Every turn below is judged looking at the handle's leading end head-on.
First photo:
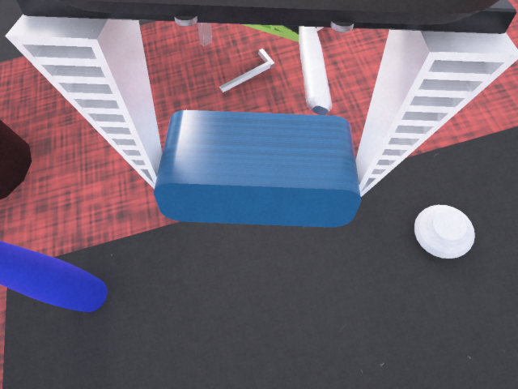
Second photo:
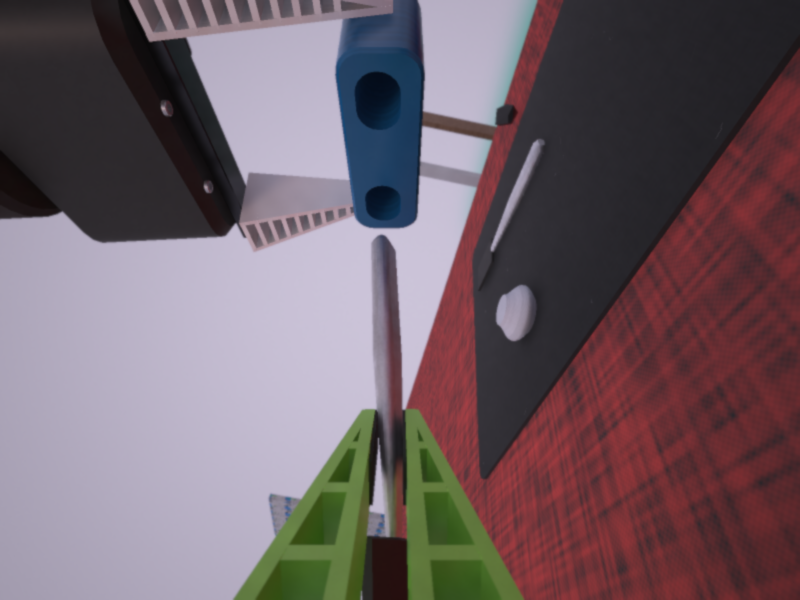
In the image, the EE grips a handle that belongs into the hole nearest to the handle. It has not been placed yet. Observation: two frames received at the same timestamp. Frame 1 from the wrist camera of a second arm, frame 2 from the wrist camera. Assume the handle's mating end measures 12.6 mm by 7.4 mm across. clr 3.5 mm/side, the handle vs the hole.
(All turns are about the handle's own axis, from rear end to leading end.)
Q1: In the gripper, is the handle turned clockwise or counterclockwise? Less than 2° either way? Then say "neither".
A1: clockwise
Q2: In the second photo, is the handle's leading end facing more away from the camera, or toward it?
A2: away
